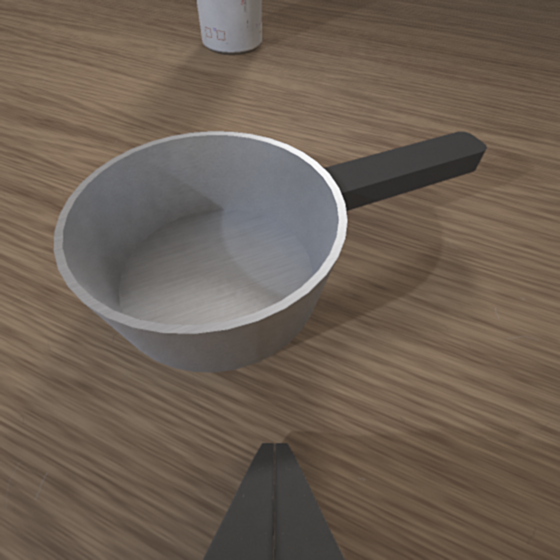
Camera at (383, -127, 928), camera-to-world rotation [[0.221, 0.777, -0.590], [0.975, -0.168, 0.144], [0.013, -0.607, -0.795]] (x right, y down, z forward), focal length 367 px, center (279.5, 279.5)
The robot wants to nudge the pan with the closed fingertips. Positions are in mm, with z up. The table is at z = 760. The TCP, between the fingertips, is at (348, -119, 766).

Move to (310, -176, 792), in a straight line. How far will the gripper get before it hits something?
All the way

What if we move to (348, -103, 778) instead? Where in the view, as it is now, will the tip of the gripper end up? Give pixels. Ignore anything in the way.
(313, 432)

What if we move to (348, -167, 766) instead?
(154, 478)

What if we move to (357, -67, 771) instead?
(405, 440)

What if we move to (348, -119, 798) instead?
(274, 427)

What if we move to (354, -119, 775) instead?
(278, 460)
